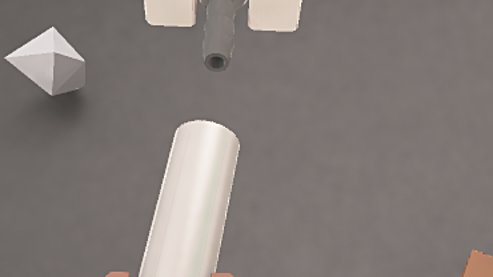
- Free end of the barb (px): [216, 62]
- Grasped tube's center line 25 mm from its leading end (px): [178, 267]
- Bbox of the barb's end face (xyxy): [204, 53, 228, 71]
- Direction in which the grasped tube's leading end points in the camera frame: [0.20, -0.76, 0.61]
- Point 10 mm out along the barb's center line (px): [213, 96]

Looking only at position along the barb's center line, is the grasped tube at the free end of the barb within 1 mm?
No
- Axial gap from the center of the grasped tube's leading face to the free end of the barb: 25.5 mm
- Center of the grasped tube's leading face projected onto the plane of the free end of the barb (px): [216, 46]

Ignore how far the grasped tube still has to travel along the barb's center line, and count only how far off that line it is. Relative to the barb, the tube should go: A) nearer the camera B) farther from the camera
B

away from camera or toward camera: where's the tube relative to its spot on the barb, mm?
toward camera, 4.3 mm

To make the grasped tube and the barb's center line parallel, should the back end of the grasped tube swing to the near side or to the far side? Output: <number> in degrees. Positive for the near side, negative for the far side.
7.9

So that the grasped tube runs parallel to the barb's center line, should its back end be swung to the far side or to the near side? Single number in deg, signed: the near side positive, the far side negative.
7.9

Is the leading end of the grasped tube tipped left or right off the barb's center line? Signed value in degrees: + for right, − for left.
6.1

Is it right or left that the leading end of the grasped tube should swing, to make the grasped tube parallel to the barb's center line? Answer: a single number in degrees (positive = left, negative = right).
6.1
